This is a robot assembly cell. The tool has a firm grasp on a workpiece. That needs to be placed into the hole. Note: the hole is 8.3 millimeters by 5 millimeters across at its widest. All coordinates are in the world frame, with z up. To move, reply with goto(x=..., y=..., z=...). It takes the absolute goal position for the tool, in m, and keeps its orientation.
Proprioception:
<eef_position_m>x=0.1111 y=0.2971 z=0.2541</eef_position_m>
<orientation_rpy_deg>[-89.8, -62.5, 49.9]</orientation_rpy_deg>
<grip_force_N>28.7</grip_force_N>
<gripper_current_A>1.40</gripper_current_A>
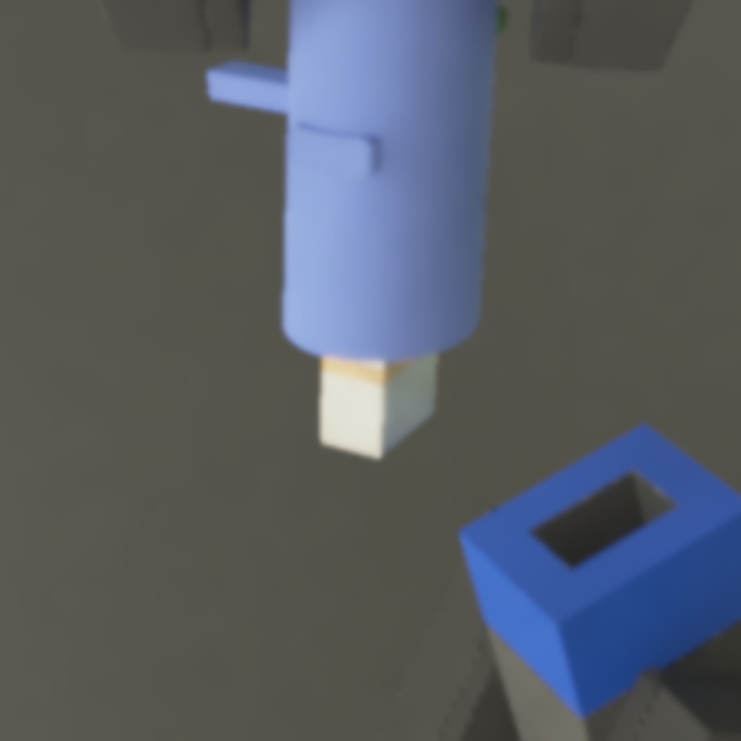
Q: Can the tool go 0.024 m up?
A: goto(x=0.1111, y=0.2971, z=0.2781)
